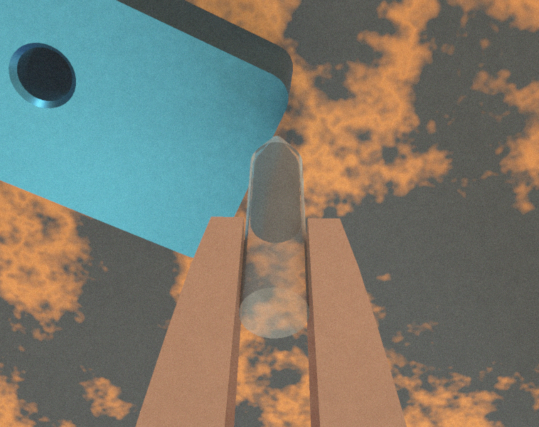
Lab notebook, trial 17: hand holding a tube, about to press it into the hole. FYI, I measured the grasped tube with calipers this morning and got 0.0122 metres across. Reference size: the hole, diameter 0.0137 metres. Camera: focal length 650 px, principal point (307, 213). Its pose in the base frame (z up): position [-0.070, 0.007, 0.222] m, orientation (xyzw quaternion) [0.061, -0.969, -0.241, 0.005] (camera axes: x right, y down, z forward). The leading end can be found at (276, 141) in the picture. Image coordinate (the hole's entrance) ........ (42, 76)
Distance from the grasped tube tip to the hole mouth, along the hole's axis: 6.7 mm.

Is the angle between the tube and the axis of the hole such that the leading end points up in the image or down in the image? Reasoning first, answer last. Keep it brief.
Leading end at (276, 141)
50 mm back along its center line: (274, 277)
If it were straight, that would be at (259, 245)
The difference has a component of 33.7 px down in the image
At about 4.7 px/mm, that's 33.7 / 4.7 = 7.2 mm
Its rear end leans asin(7.2 / 50) = 8° that way, so its leading end points up in the image
Final answer: Up
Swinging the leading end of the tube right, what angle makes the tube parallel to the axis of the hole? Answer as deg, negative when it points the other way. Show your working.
Leading end at (276, 141)
50 mm back along its center line: (274, 277)
If it were straight, that would be at (259, 245)
The difference has a component of 13.7 px right
At about 5.52 px/mm, that's 13.7 / 5.52 = 2.5 mm
Its rear end leans asin(2.5 / 50) = 3° that way, so its leading end points left
Final answer: 3
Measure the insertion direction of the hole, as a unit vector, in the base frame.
[0.00, 0.00, -1.00]
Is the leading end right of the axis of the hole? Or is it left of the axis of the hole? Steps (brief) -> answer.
Leading end at (276, 141), hole at (42, 76)
Gap along the axis ≈ 6.7 mm
Pushed straight in, it lands at (278, 131)
Its miss has a component of 230.1 px right
Scale that way ≈ 3.97 px/mm
Offset = 230.1 / 3.97 = 58.0 mm
Final answer: Right
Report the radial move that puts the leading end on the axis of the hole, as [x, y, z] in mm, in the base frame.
[59.2, -6.9, 0.0]
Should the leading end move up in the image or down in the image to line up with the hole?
Up
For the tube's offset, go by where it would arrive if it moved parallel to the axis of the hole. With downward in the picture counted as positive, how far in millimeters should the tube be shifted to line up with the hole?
-14.1 mm
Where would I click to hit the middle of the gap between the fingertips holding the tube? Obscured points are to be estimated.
(275, 240)
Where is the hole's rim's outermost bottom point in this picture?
(47, 102)
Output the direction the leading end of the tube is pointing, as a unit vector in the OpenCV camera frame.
[-0.03, -0.59, 0.81]
